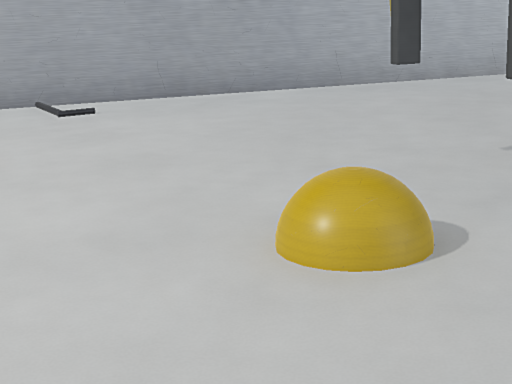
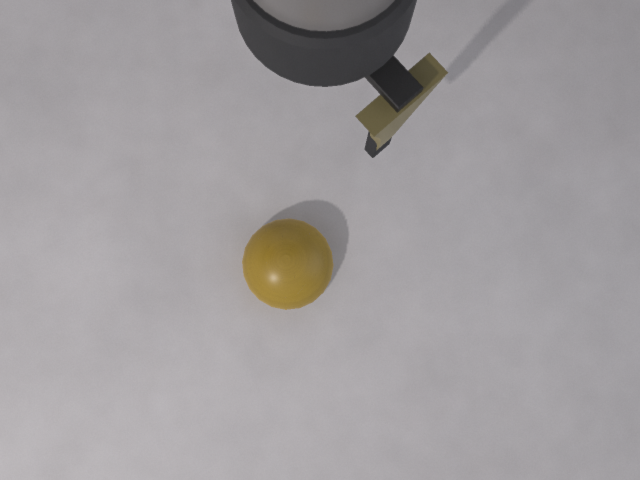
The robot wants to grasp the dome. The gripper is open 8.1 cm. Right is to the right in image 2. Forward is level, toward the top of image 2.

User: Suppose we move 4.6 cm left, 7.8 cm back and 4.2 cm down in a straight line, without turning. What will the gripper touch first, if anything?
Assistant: The dome
